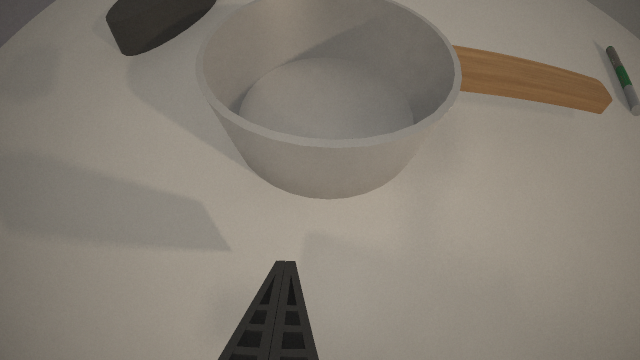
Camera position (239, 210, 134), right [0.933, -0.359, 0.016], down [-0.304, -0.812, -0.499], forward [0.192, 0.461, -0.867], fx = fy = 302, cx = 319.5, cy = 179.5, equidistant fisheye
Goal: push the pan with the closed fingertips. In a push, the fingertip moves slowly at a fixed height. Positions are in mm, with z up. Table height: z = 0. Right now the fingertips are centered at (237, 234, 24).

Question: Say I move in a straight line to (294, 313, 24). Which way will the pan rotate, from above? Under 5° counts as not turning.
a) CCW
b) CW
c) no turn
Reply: c

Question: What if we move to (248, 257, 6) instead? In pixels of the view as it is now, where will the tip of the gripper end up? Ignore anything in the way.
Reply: (296, 232)
